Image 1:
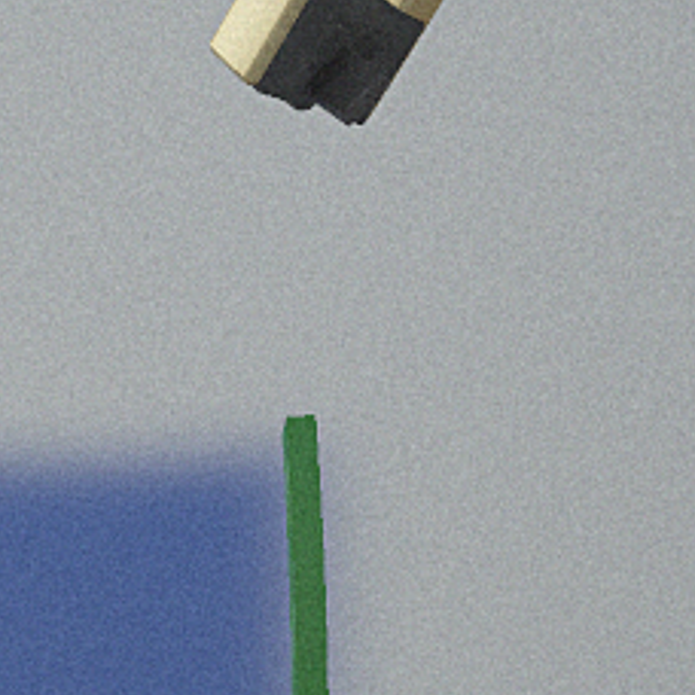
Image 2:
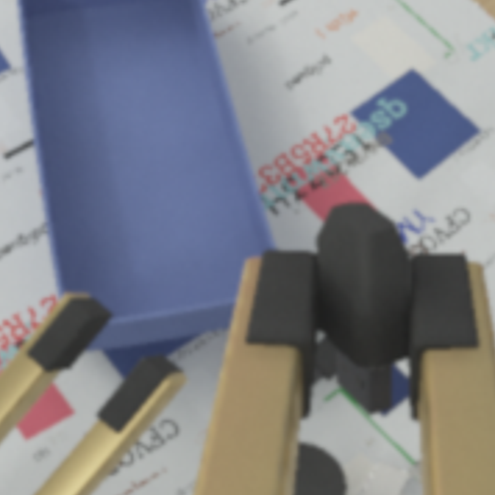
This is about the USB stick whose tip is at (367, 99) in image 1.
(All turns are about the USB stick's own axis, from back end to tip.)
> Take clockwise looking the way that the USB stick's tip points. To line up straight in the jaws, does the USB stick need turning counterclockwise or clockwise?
Clockwise
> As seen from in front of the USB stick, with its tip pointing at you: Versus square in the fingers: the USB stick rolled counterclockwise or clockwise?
Clockwise
